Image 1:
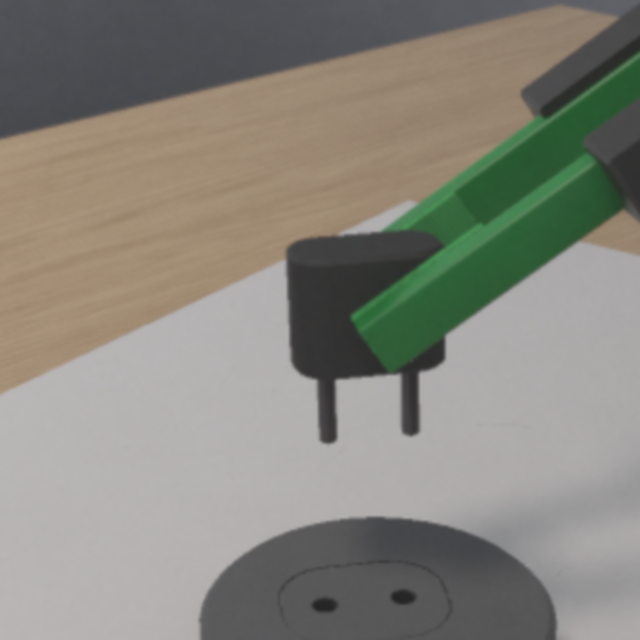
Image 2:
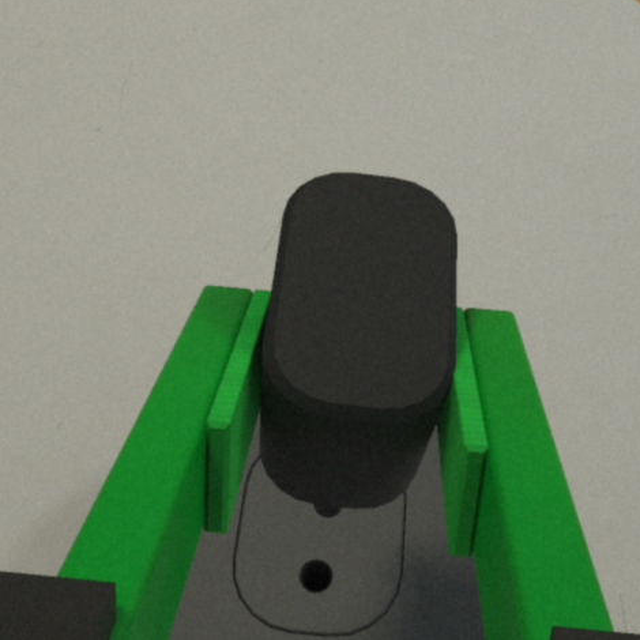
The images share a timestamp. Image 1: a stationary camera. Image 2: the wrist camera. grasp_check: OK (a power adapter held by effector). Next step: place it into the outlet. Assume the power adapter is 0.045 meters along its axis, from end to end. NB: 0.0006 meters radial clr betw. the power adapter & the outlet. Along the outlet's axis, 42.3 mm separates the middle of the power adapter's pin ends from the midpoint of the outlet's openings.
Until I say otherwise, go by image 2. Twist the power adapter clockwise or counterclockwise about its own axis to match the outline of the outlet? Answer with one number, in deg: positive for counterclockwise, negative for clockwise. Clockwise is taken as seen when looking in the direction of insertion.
-1

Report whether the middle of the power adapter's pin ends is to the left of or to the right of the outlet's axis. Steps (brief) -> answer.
Leading end at (333, 445), outlet at (321, 527)
Gap along the axis ≈ 42.3 mm
Pushed straight in, it lands at (339, 540)
Its miss has a component of 16.9 px right
Scale that way ≈ 5.17 px/mm
Offset = 16.9 / 5.17 = 3.3 mm
So: Right

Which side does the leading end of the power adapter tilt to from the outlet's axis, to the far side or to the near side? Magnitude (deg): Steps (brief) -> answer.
Leading end at (333, 445)
30 mm back along its center line: (352, 348)
If it were straight, that would be at (326, 344)
The difference has a component of 5.3 px to the near side
At about 6.7 px/mm, that's 5.3 / 6.7 = 0.8 mm
Its rear end leans asin(0.8 / 30) = 2° that way, so its leading end points to the far side
So: Far side, 2 degrees

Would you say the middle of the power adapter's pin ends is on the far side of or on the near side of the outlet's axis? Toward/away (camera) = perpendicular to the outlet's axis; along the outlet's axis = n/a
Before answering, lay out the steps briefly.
Image 2: leading end at (333, 445), outlet at (321, 527)
Image 1: leading end at (369, 437), outlet at (364, 601)
Let g be the gap along the axis, d the offset away from image 2's camera, and s the offset to the right in image 2
s ≈ 3.3 mm
In image 2 it looks 11.8 mm out along the axis: 0.35 g + 0.94 d - 0.02 s = 11.8
In image 1 it looks 37.0 mm out along the axis: 0.82 g - 0.2 d + 0.54 s = 37.0
Solving: g = 42.2 mm, d = -3.1 mm
So: Near side

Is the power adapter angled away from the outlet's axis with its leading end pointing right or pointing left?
Left
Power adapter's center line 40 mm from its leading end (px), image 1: (365, 267)
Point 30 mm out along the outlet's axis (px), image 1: (362, 493)
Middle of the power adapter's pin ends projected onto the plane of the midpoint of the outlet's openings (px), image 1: (371, 591)

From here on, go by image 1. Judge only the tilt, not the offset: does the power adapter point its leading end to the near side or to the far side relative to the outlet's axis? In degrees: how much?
Near side, 6 degrees
